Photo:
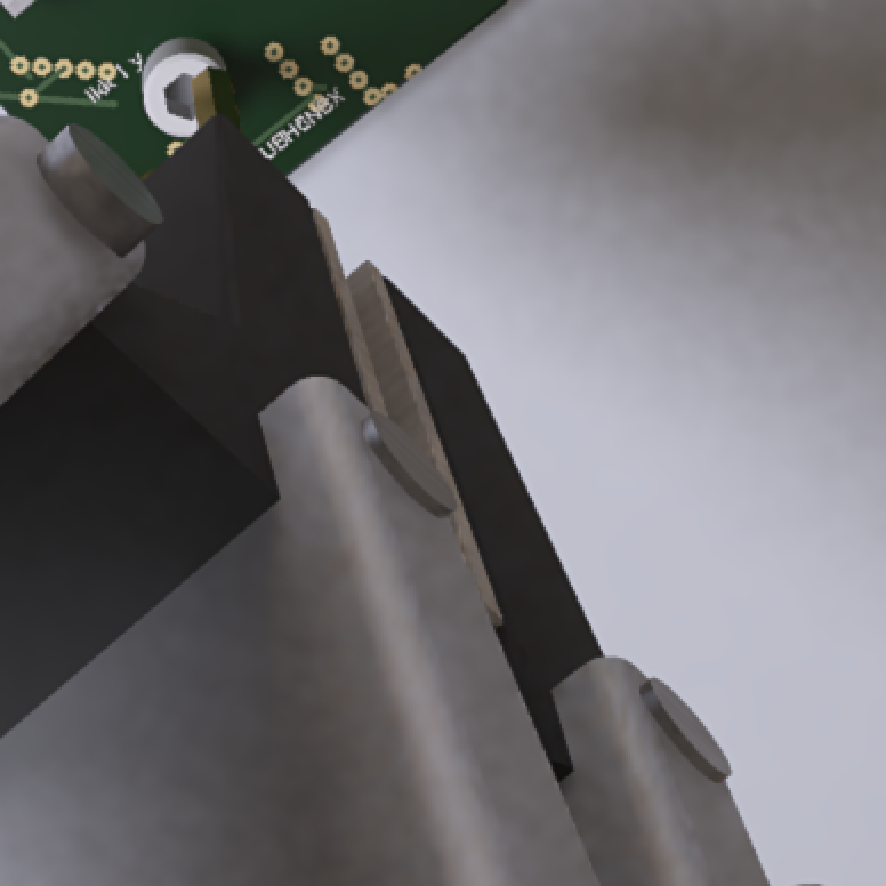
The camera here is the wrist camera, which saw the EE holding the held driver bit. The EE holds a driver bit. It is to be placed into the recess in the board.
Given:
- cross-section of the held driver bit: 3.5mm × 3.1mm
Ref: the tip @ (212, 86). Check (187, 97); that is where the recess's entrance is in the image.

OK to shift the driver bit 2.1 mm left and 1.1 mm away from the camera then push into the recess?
Not yet. Twist the driver bit 4° clockwise, as seen from its back end. Then make that move, and guide it straight in.
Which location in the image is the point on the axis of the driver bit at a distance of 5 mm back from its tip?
(215, 103)
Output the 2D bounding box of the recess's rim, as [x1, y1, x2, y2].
[163, 73, 210, 120]
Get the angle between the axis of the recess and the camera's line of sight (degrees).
17°
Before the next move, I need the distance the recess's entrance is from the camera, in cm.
17.0 cm
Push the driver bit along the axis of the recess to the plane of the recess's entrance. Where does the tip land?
(211, 78)
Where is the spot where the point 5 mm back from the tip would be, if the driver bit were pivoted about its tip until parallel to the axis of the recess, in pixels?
(216, 104)
